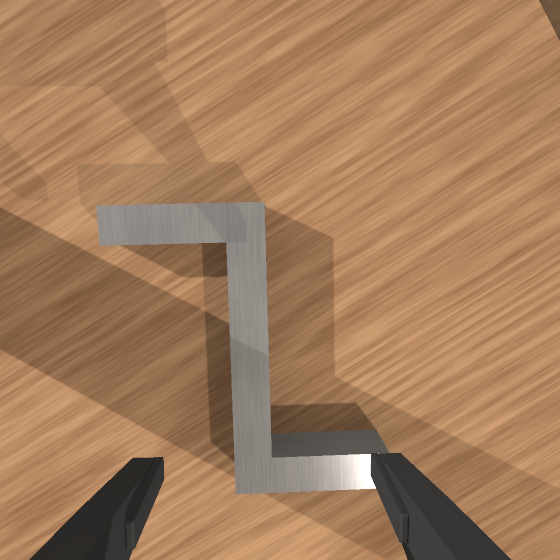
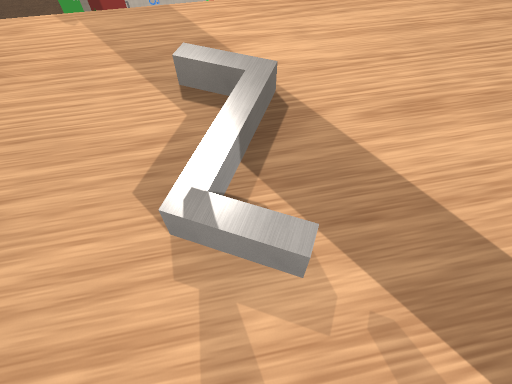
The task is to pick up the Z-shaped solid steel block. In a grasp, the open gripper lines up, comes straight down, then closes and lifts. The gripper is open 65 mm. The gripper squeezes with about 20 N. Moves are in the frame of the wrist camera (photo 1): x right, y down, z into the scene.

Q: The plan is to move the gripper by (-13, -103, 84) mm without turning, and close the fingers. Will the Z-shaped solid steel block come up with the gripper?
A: No.

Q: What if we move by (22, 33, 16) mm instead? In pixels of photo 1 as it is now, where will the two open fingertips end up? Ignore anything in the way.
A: (239, 540) and (423, 535)
